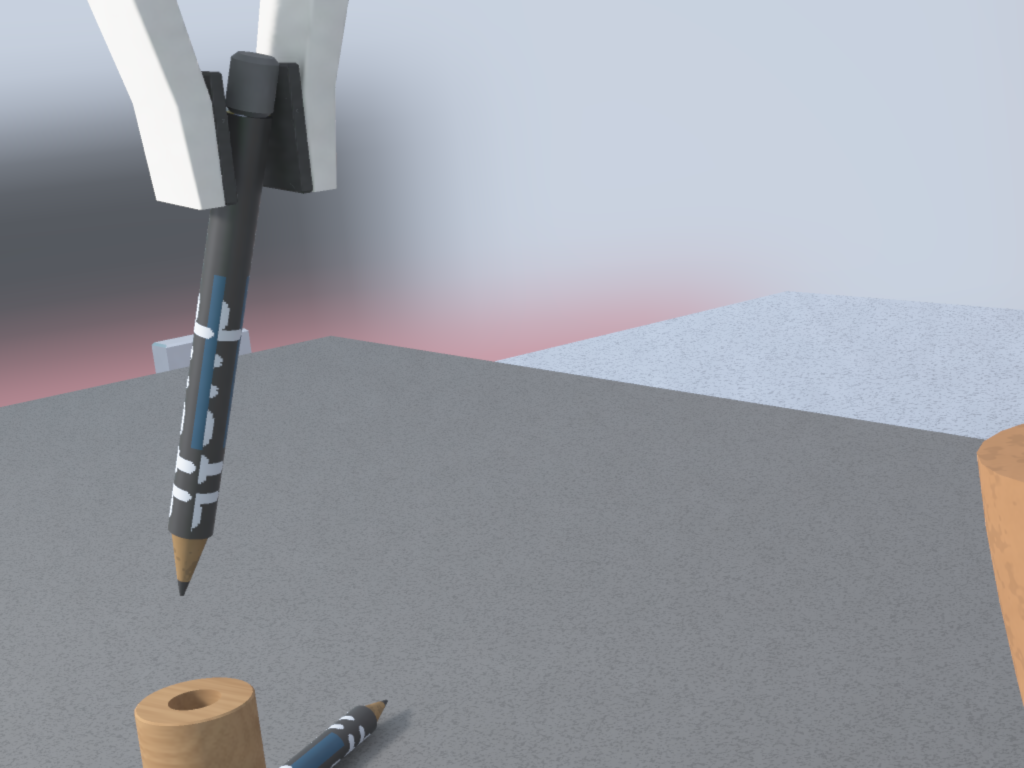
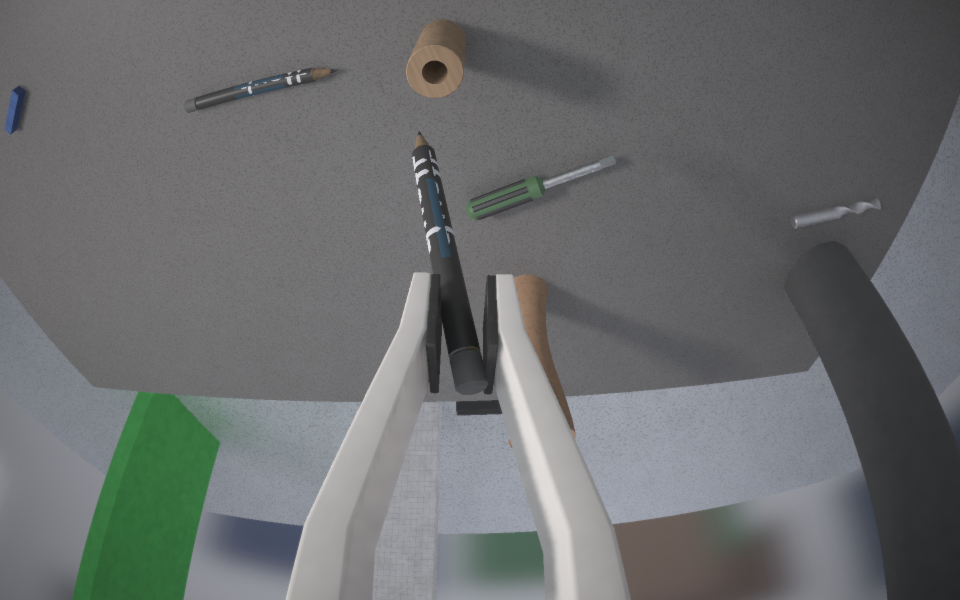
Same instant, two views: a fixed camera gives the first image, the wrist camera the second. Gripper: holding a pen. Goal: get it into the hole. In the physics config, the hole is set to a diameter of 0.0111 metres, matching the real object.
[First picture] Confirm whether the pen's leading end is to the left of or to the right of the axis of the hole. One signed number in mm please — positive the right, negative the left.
1

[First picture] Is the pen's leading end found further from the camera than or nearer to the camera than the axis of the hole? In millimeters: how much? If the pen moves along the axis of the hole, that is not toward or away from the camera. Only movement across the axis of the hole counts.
nearer, 17 mm

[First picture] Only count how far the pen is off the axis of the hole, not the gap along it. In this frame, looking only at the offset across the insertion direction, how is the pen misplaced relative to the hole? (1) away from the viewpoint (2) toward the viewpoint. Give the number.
2

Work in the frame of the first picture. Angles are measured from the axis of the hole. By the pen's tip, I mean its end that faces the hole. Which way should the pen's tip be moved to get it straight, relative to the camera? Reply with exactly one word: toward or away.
toward

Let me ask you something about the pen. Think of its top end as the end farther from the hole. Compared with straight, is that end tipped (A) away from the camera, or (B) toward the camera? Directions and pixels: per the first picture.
B

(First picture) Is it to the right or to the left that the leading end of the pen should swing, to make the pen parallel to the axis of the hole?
right

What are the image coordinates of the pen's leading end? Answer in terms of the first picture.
(181, 595)

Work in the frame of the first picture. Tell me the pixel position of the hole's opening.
(194, 699)

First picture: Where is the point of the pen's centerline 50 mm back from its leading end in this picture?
(215, 351)

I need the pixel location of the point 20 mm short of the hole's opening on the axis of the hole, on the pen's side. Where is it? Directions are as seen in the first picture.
(180, 608)

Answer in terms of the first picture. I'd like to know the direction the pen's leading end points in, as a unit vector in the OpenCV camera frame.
[-0.18, 0.94, 0.28]

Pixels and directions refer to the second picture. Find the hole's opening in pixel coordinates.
(434, 72)

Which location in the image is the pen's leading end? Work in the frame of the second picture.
(419, 132)

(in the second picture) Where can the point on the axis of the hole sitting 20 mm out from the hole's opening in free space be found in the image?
(431, 87)

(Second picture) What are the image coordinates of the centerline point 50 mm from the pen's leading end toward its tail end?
(438, 226)

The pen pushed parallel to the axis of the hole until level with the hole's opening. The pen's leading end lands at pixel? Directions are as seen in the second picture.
(425, 106)

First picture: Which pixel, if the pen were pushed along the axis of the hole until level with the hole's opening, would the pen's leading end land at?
(202, 728)
